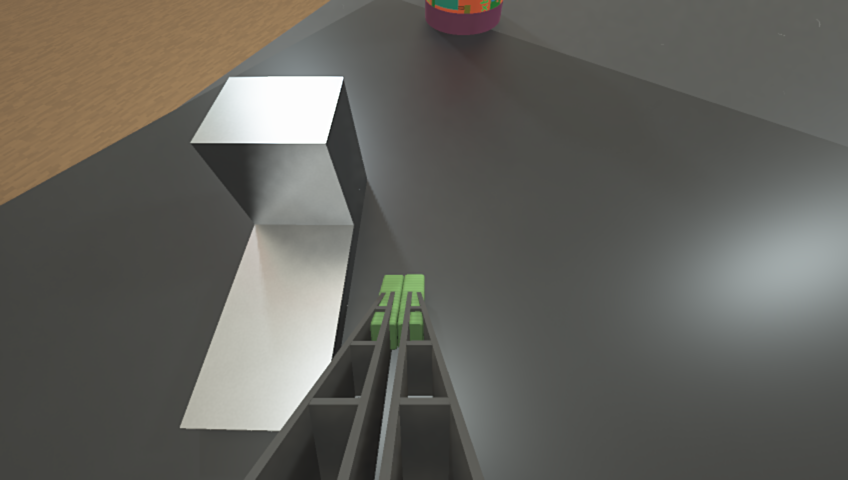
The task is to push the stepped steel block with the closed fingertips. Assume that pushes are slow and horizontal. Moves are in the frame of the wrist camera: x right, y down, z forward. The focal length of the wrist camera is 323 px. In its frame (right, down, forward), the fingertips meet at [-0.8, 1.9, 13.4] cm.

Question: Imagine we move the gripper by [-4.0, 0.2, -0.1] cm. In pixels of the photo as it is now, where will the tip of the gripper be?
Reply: [306, 290]

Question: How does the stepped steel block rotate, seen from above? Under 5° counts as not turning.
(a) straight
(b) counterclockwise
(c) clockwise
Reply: c

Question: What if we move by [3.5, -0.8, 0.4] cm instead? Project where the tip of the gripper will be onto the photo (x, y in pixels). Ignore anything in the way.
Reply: [486, 265]

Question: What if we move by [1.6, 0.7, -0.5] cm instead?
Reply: [445, 304]
